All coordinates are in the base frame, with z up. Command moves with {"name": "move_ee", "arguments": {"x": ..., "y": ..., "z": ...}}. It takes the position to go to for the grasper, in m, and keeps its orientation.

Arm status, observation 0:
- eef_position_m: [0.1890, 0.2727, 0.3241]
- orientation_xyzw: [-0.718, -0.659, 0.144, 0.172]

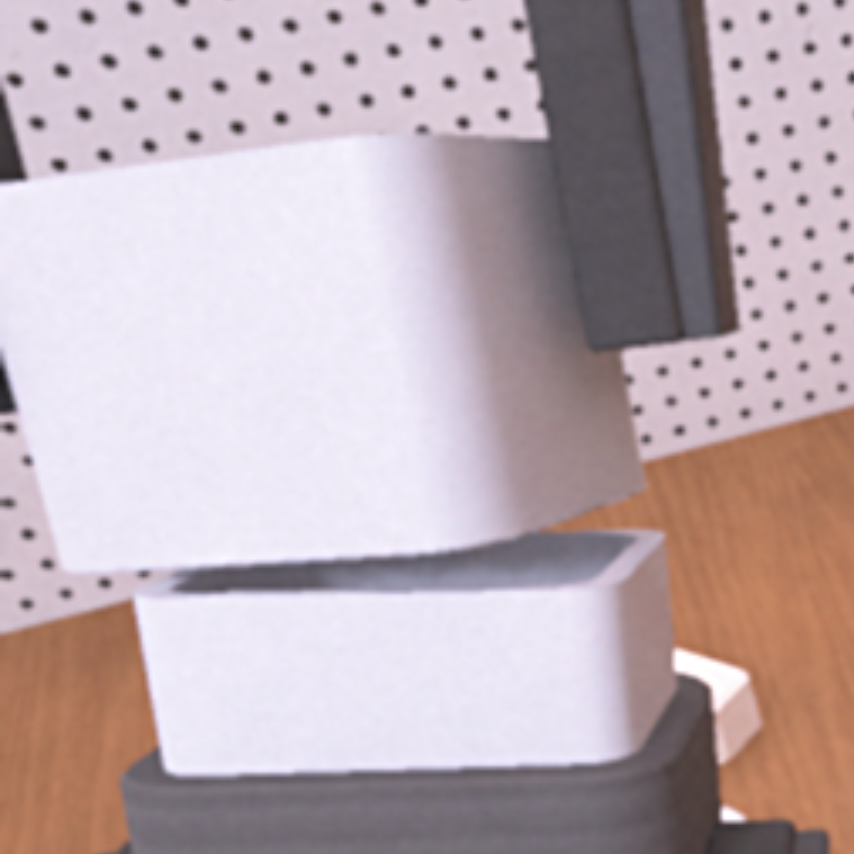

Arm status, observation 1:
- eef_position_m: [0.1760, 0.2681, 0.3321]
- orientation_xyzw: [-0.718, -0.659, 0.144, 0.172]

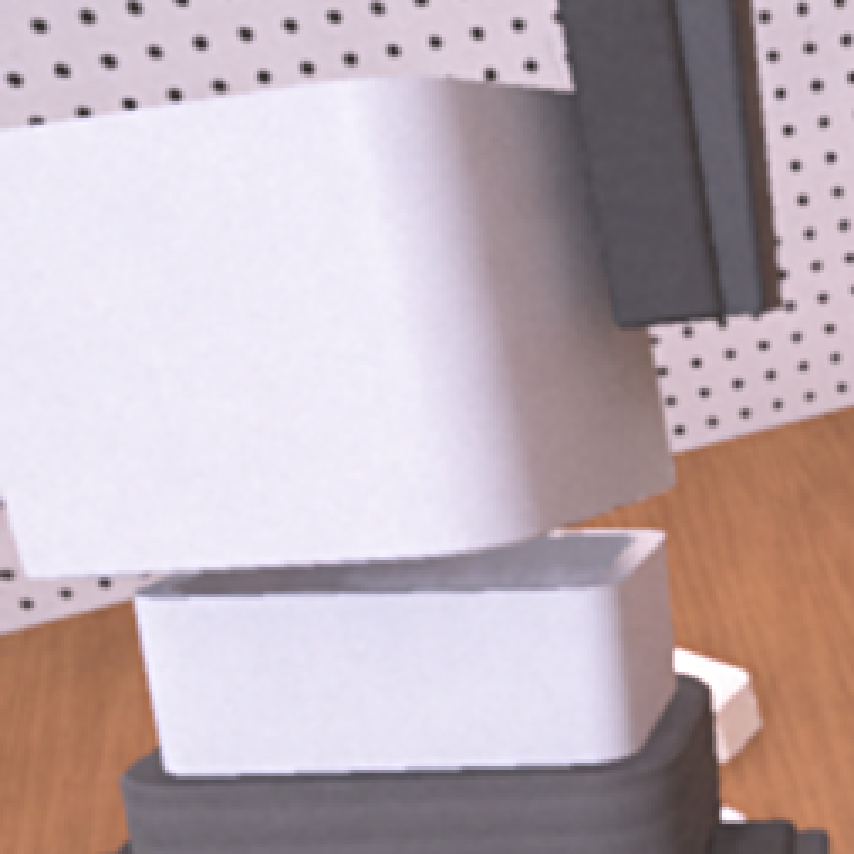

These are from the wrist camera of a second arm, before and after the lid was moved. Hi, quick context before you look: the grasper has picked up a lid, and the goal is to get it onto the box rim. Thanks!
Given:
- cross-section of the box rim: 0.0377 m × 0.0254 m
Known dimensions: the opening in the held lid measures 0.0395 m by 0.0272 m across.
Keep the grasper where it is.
{"name": "move_ee", "arguments": {"x": 0.1760, "y": 0.2681, "z": 0.3321}}
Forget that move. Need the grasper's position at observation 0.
[0.1890, 0.2727, 0.3241]
